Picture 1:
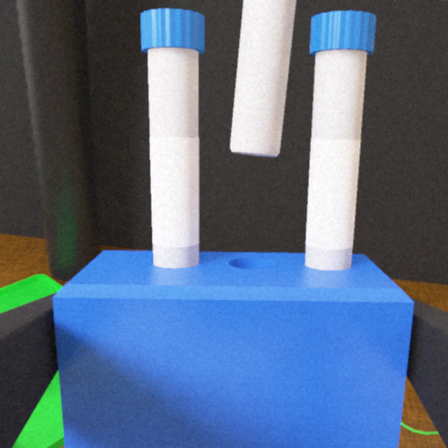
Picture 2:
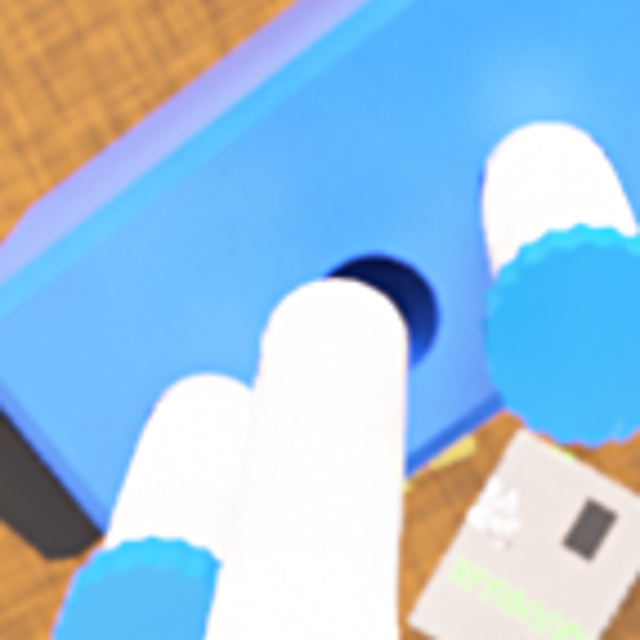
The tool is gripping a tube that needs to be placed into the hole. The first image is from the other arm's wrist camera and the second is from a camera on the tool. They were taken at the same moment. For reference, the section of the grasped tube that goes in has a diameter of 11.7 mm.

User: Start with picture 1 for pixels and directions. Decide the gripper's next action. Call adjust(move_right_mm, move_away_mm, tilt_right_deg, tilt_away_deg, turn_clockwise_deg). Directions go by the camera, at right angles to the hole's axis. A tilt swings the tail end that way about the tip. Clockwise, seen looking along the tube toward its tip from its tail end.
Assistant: adjust(0.1, 5.0, -5, -5, 0)
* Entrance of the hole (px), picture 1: (252, 263)
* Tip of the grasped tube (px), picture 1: (254, 154)
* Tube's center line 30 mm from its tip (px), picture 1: (268, 18)
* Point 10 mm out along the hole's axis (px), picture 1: (253, 224)
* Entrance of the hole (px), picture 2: (374, 317)
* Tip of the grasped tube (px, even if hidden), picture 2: (336, 345)
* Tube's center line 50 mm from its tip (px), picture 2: (304, 621)
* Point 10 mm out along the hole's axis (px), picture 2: (373, 343)
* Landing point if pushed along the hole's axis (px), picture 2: (344, 273)
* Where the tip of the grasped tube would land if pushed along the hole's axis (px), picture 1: (251, 268)
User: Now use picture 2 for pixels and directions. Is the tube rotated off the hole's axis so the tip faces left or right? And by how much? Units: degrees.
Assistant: Right, 0.7 degrees
